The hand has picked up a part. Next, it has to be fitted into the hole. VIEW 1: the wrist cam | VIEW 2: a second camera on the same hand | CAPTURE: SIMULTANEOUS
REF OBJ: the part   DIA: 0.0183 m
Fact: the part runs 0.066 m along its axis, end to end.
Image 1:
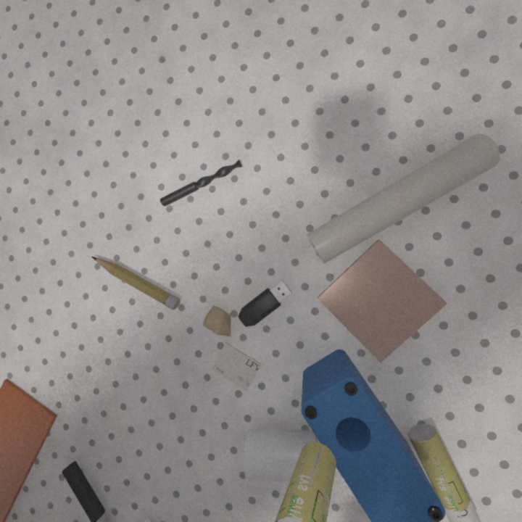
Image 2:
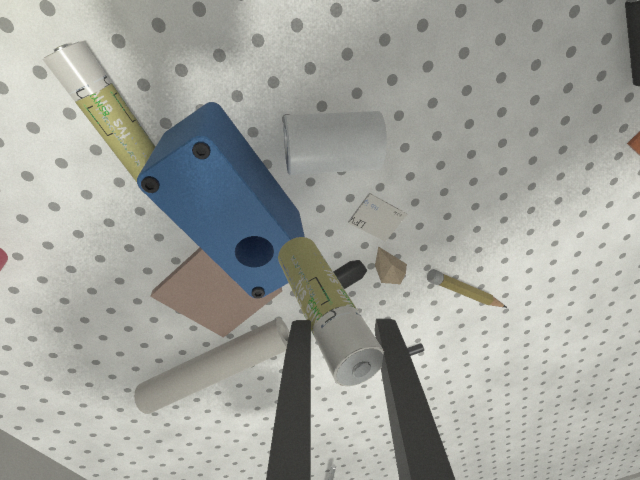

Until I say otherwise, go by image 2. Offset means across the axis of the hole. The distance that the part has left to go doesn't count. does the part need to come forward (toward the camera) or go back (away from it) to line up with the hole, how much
back, 5.8 mm
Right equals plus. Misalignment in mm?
19.8 mm
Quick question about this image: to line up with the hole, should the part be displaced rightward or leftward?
It should be displaced leftward.
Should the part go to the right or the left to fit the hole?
It should go to the left.
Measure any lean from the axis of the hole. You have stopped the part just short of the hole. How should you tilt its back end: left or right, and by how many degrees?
Left, 12°
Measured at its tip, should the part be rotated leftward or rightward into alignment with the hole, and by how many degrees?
Rightward, 12°
